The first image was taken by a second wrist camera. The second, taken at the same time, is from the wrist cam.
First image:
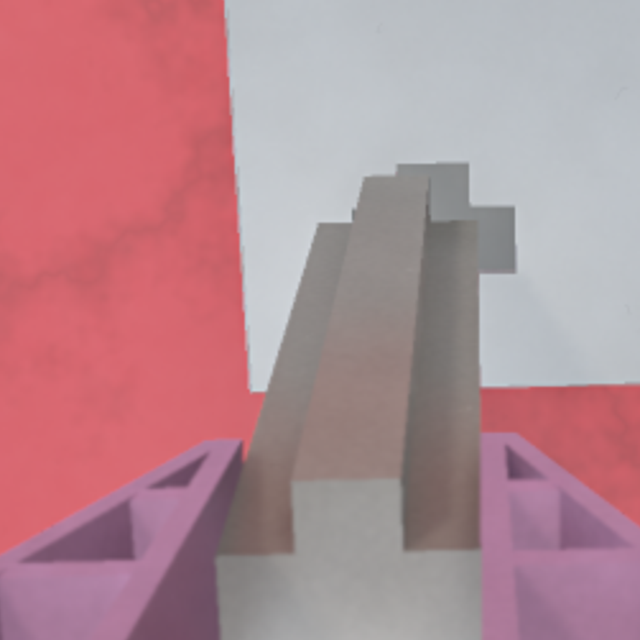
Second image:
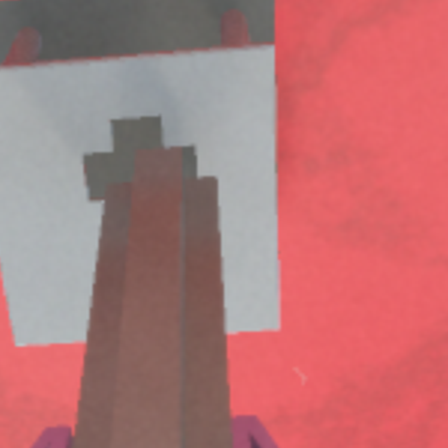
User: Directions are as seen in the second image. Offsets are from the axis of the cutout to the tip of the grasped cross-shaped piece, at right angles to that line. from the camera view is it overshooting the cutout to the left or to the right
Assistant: to the right
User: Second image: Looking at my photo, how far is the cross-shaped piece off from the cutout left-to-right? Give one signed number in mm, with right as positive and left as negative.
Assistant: +4.0 mm
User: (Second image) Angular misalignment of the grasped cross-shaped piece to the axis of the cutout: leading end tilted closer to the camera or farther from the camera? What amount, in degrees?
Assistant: closer, 3 degrees
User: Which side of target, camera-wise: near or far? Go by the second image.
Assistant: Far.
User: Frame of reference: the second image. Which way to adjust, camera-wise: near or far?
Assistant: Near.
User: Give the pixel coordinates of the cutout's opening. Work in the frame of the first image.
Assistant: (434, 241)
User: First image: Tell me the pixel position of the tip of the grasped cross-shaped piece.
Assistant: (399, 252)
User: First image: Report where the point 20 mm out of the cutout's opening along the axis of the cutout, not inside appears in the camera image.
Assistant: (431, 302)
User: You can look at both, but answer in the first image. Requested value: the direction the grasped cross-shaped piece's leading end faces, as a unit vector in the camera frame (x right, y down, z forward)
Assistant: [-0.04, -0.29, 0.96]
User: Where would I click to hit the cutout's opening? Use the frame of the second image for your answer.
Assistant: (140, 174)
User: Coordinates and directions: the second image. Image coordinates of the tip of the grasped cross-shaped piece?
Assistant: (163, 201)
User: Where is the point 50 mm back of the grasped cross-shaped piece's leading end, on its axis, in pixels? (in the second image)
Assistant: (157, 378)
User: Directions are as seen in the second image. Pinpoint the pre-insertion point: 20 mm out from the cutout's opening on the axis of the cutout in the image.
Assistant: (135, 224)
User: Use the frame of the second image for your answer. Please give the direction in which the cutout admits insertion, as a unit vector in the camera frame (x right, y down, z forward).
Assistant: [0.03, -0.61, 0.79]
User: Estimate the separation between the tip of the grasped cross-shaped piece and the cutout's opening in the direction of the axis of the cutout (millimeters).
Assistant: 8.2 mm
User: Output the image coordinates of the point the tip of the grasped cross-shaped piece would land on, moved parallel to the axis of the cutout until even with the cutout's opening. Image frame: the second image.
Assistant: (164, 181)
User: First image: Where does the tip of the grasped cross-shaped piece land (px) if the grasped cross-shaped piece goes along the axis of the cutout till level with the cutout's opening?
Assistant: (401, 229)
